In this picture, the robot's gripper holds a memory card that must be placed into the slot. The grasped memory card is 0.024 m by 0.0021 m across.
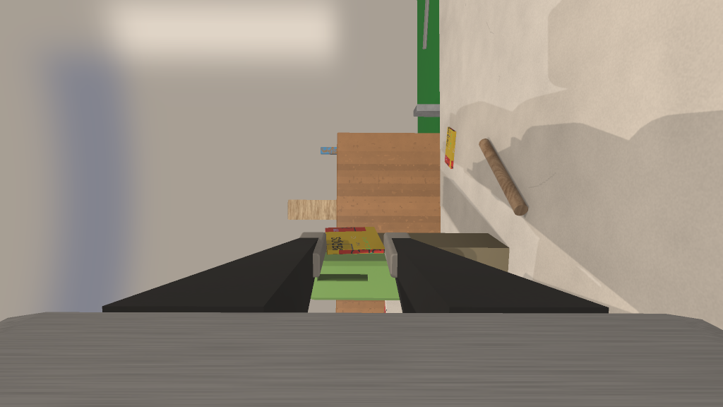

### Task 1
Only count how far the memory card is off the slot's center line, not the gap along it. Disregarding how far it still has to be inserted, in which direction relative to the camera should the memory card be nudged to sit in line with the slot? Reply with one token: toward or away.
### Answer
away
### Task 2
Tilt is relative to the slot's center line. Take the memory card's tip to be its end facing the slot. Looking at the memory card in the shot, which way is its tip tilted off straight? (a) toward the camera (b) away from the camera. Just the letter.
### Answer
a
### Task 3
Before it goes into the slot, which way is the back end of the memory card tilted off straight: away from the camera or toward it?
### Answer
The back end is tilted 4° away from the camera.
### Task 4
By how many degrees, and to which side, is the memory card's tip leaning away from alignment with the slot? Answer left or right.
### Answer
6 degrees, left
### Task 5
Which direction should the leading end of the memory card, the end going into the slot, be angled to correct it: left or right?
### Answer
right
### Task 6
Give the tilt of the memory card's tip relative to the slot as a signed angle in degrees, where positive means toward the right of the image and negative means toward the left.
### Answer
-6°
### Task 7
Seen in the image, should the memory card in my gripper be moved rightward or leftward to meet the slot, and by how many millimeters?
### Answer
Leftward, 1.7 mm
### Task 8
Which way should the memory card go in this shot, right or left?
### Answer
It should go left.
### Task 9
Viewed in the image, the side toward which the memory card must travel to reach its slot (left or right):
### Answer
Left
